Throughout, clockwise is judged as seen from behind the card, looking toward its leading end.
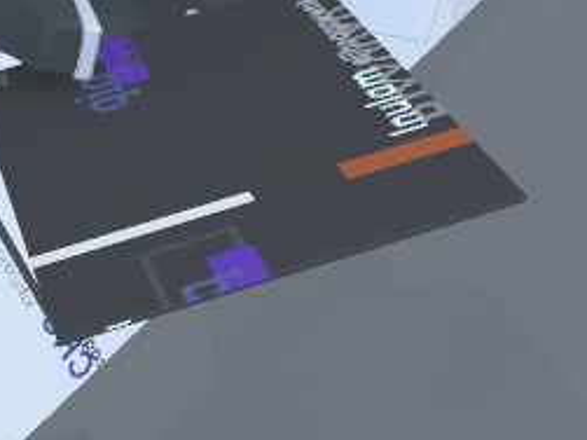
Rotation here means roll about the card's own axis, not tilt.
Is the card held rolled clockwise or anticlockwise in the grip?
clockwise
